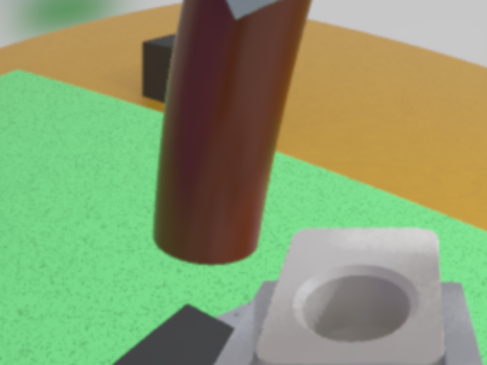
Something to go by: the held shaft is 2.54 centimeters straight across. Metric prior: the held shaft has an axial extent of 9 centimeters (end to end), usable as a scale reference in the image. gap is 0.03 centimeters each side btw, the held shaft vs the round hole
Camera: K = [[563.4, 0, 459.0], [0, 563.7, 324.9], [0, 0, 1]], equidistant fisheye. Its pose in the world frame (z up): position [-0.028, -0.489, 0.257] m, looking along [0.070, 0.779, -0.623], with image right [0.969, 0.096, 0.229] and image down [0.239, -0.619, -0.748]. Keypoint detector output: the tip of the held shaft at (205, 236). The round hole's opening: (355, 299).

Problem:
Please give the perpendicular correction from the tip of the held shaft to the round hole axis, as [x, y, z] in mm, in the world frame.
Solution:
[34.3, 3.3, 5.8]
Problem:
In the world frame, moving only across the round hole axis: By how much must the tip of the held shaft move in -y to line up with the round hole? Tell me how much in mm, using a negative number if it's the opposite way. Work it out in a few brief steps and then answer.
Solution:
Move right ≈ 32.9 mm, along [0.89, 0.42, 0.16]
Move away from the camera ≈ -11.7 mm, along [-0.42, 0.91, -0.06]
y: 32.9 × 0.42 + -11.7 × 0.91 = 3.2 mm
Answer: -3.2
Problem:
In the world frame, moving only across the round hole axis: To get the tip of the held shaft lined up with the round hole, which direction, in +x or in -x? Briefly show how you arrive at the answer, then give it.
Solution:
Move right ≈ 32.9 mm, along [0.89, 0.42, 0.16]
Move away from the camera ≈ -11.7 mm, along [-0.42, 0.91, -0.06]
x: 32.9 × 0.89 + -11.7 × -0.42 = 34.2 mm
Answer: +x
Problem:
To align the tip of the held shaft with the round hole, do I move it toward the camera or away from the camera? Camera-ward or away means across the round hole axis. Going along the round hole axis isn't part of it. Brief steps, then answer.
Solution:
Tip at (205, 236), round hole at (355, 299)
Gap along the axis ≈ 16.4 mm
Pushed straight in, it lands at (218, 293)
Its miss has a component of 28.7 px away from the camera
Scale that way ≈ 2.45 px/mm
Offset = 28.7 / 2.45 = 11.7 mm
Answer: toward
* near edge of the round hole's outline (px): (367, 334)
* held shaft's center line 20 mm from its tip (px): (216, 155)
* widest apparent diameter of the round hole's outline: 110 px
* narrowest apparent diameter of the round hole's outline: 67 px
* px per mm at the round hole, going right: 4.2
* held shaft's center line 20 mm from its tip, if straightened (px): (190, 156)
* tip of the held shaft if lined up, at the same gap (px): (352, 240)
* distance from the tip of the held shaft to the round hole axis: 34.9 mm
